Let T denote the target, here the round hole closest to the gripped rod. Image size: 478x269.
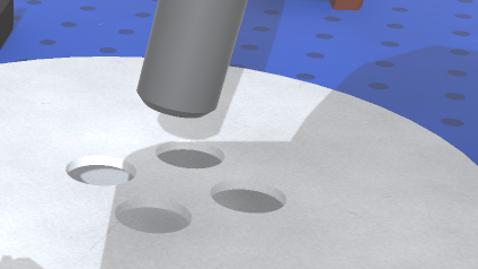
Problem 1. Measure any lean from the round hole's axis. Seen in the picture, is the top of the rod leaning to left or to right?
right
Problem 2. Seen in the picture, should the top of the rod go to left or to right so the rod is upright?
left
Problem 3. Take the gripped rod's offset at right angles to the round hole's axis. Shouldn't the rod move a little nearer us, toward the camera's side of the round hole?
No
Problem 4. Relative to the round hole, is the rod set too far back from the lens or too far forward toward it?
Too far forward toward the lens, 3.4 mm.
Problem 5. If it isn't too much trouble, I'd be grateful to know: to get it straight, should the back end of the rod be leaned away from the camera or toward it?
Toward
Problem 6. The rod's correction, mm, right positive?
-1.8 mm
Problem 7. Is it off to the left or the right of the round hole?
right
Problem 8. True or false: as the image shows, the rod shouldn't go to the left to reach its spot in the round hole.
False
